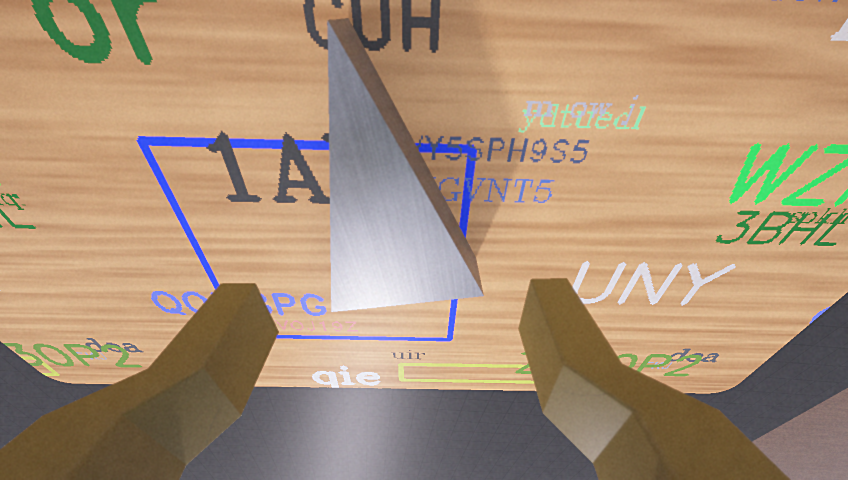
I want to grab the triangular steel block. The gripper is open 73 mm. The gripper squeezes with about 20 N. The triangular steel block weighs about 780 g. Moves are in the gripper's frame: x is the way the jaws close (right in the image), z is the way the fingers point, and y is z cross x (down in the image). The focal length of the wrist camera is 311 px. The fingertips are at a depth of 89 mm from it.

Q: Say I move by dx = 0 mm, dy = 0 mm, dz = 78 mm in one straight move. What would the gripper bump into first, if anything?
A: The table

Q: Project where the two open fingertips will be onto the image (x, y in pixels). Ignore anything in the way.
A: (333, 186) and (482, 183)
